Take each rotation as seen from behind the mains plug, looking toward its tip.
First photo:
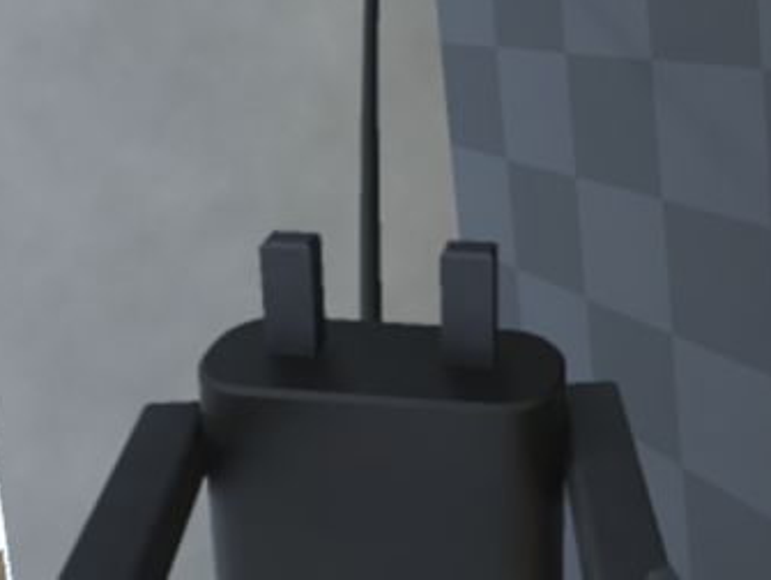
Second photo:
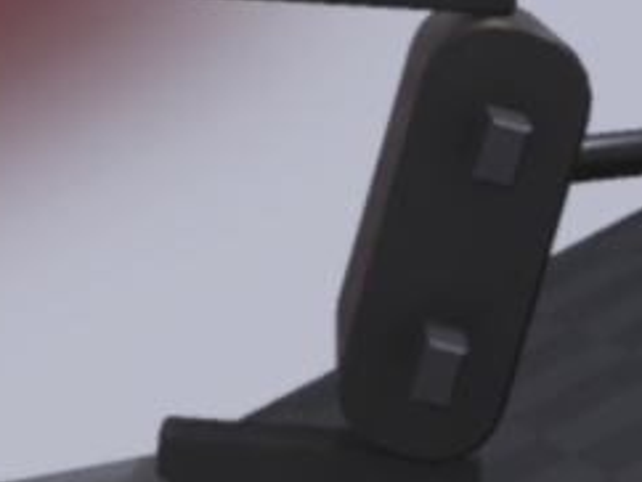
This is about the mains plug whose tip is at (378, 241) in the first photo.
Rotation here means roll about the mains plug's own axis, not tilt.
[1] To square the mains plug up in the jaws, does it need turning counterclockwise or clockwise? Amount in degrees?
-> 11.8° clockwise
